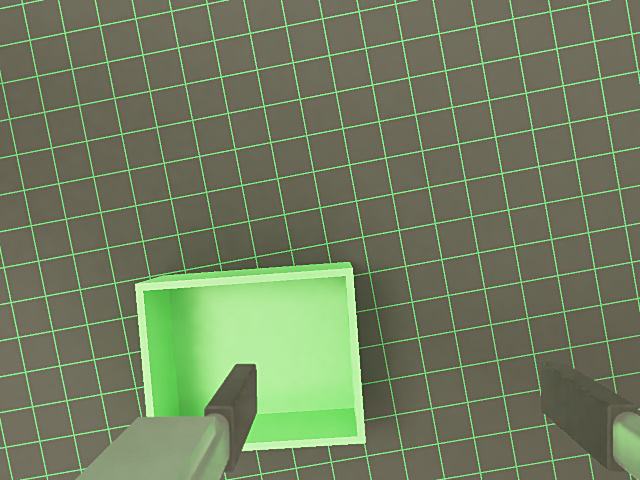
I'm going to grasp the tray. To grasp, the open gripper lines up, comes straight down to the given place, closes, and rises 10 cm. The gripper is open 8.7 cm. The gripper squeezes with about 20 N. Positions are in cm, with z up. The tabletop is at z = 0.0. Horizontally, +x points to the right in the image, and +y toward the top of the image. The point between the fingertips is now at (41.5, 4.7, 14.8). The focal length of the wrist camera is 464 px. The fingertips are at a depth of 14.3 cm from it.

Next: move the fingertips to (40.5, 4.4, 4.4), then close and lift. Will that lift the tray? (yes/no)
no
